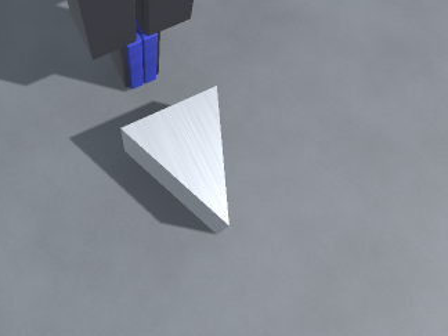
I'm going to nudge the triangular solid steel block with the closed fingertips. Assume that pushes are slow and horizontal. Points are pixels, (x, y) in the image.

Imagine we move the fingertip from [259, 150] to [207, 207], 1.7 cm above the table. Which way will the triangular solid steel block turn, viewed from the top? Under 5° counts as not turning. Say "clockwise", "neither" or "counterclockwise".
clockwise
